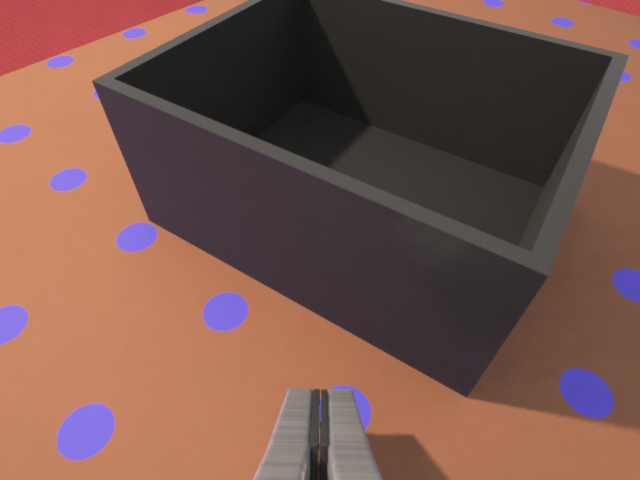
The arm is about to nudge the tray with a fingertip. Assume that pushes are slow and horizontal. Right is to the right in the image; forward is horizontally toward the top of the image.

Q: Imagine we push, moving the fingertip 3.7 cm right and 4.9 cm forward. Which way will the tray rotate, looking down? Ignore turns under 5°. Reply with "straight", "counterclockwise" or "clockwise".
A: counterclockwise
